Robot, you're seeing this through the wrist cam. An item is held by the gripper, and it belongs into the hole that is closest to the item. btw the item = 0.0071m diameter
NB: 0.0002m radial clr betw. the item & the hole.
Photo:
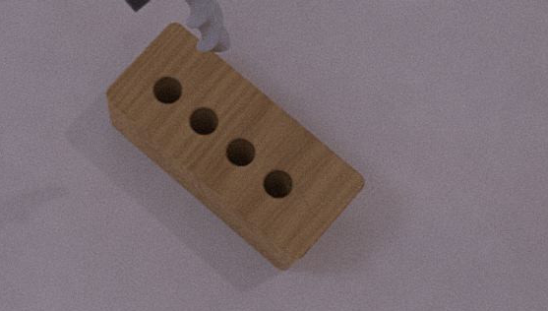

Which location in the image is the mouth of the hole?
(204, 120)
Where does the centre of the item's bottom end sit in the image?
(213, 44)
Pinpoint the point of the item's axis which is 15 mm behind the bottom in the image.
(206, 25)
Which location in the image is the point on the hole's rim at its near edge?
(201, 134)
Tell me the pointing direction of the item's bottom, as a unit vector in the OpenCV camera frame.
[0.17, 0.01, 0.99]
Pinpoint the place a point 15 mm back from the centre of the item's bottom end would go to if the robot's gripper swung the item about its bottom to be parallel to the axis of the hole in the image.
(219, 12)
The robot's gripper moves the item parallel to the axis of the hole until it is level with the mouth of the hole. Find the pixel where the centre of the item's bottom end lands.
(201, 114)
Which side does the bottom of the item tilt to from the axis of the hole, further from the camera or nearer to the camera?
Further
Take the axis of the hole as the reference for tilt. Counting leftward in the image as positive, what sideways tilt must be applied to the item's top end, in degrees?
-8°
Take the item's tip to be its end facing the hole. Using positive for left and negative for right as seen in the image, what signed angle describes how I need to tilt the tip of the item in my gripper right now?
8°
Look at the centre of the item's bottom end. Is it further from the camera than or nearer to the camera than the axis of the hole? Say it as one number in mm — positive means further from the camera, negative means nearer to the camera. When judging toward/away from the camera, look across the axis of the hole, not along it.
+1.6
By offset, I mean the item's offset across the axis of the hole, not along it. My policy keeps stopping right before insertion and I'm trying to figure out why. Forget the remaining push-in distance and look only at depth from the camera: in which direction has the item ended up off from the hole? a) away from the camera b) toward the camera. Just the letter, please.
a
